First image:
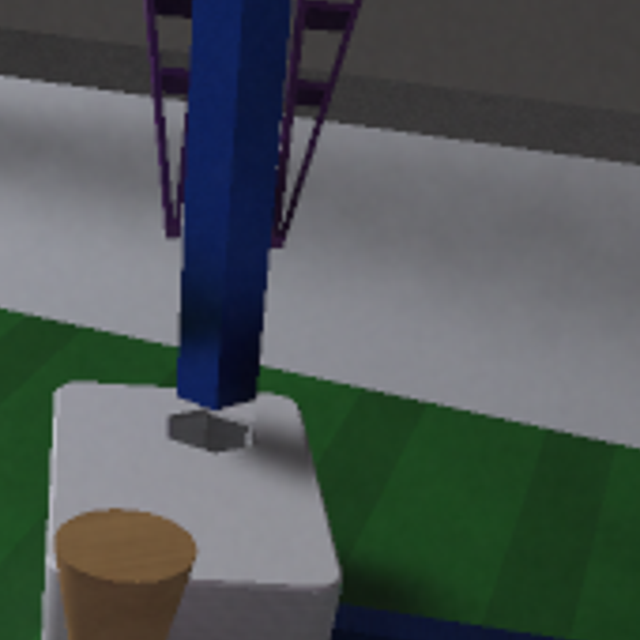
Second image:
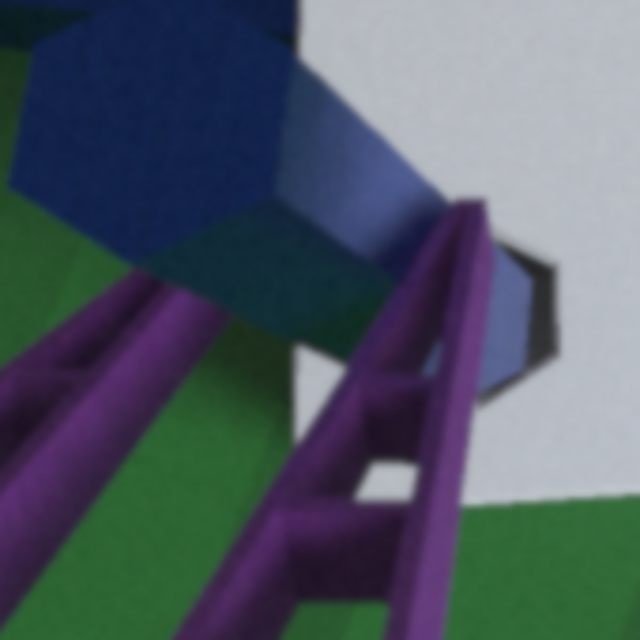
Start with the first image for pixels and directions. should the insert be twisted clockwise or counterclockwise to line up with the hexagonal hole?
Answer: counterclockwise
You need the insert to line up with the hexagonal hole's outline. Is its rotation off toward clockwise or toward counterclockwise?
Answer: It's off toward clockwise.
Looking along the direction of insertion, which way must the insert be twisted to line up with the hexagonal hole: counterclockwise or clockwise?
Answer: counterclockwise
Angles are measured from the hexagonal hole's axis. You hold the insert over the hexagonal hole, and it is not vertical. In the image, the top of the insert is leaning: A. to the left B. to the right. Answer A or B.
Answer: A
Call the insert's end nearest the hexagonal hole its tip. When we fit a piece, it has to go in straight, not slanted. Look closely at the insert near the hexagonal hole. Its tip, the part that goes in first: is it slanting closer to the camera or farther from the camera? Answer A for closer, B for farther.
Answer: B
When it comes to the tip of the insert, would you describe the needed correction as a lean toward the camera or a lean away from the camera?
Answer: Toward
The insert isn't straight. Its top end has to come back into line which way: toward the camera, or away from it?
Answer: away
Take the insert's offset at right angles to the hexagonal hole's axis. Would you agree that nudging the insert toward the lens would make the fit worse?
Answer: No
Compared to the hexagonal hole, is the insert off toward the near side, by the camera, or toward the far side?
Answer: Toward the far side, 1.6 mm.
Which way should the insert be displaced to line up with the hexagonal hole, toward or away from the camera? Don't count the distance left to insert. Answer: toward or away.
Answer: toward
